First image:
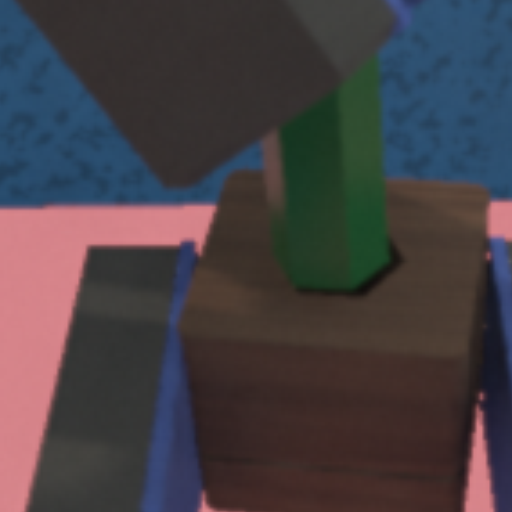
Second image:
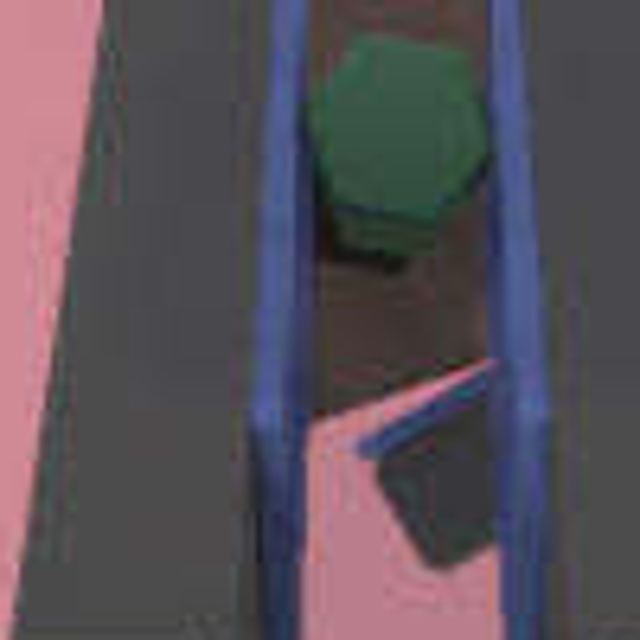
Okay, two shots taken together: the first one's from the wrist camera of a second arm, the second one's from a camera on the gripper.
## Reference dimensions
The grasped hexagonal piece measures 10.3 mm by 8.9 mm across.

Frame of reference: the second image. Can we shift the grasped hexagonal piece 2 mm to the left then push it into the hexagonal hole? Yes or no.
No. Tilt the grasped hexagonal piece's back end 4.6° to the right and 3.8° toward the top of the picture, pivoting on its leading end. Then make that move, and slide it straight in.
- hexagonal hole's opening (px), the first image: [339, 256]
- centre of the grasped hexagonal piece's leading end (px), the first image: [330, 262]
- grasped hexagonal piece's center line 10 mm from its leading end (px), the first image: [323, 164]
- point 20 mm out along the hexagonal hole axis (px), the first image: [329, 65]
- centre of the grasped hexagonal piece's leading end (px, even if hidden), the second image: [395, 182]
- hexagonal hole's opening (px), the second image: [365, 188]
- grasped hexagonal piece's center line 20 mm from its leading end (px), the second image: [396, 158]
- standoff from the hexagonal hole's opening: 1 mm
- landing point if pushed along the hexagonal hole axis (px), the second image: [394, 184]
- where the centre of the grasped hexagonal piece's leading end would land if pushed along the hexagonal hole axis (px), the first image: [331, 269]
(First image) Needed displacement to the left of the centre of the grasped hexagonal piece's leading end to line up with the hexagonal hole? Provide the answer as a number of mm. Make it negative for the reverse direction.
-1
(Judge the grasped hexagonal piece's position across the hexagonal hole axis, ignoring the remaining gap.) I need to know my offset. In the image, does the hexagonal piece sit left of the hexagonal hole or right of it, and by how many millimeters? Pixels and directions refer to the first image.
Left of it, 1 mm
